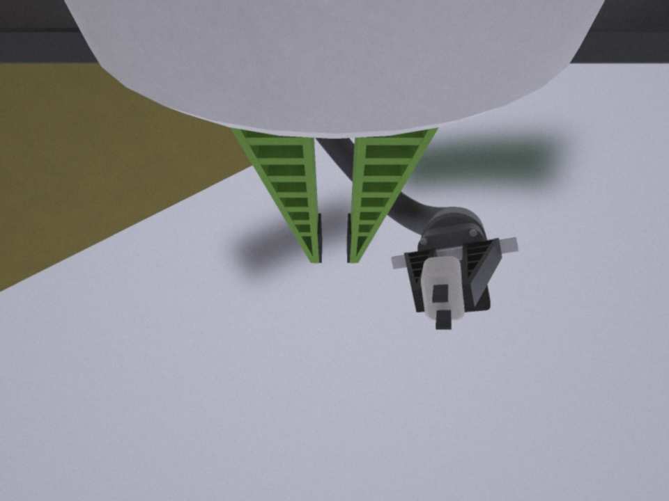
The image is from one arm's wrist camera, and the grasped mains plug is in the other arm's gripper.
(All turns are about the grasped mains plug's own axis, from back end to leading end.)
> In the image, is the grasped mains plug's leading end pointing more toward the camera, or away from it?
Toward
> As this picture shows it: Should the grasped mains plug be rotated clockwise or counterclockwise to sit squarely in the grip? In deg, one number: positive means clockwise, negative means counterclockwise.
-4.8
